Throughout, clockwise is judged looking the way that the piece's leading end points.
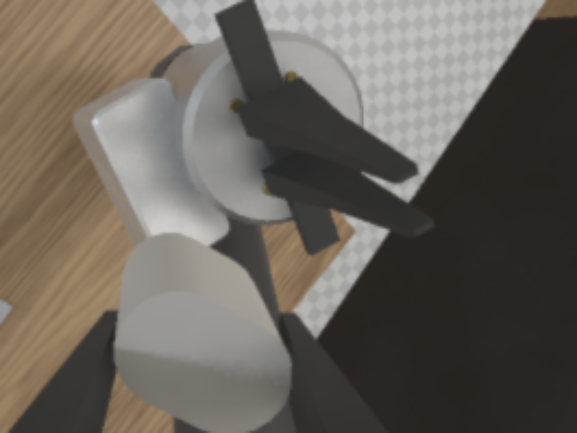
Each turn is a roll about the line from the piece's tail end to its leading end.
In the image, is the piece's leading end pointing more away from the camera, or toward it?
away

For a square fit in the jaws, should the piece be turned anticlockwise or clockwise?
anticlockwise
